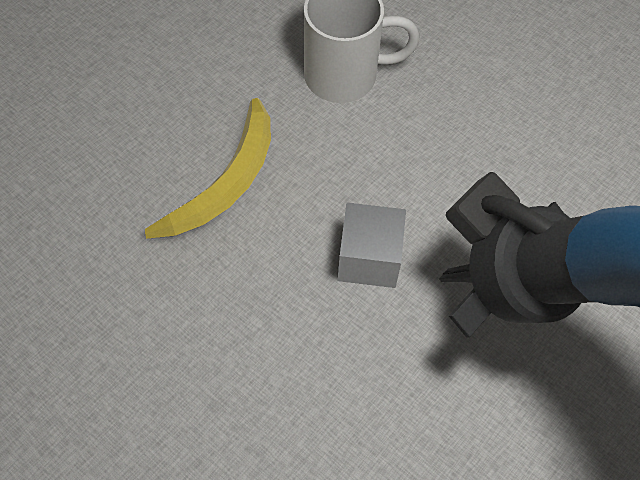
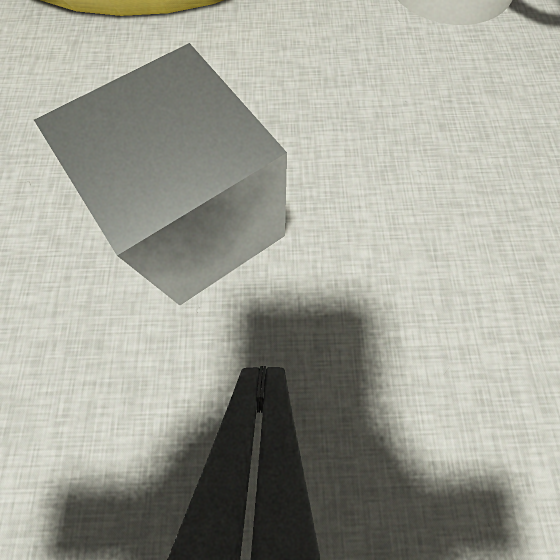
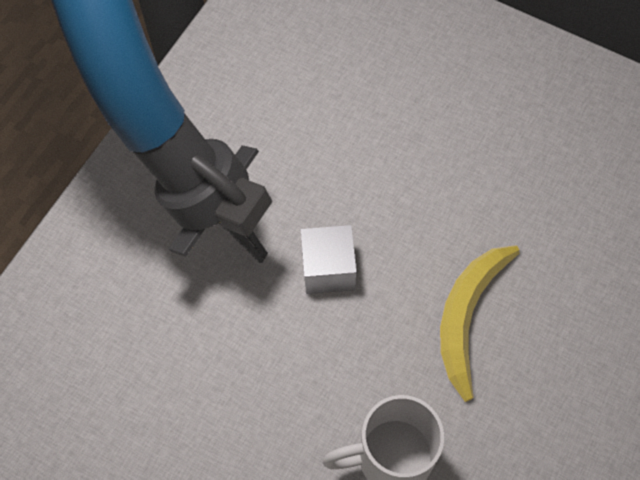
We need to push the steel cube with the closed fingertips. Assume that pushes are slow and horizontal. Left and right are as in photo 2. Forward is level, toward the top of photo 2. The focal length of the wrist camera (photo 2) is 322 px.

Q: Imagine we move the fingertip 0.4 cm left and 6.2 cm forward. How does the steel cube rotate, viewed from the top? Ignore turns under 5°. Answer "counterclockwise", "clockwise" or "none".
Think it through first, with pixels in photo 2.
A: The push goes from (263, 372) to (256, 208).
In photo 2, it goes mostly up.
The center of mass is at (184, 189). Projected to the push's height, it's at (193, 209).
The push's line passes right of the center of mass.
Pushing up, right of the center of mass, turns it counterclockwise.
Answer: counterclockwise

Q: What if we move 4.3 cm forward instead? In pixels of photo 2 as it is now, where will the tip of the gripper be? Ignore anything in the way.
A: (265, 252)

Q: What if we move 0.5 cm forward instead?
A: (263, 357)

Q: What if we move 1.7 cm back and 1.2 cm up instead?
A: (260, 434)

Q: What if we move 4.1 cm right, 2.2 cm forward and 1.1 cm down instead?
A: (371, 313)

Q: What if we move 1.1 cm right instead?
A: (295, 372)
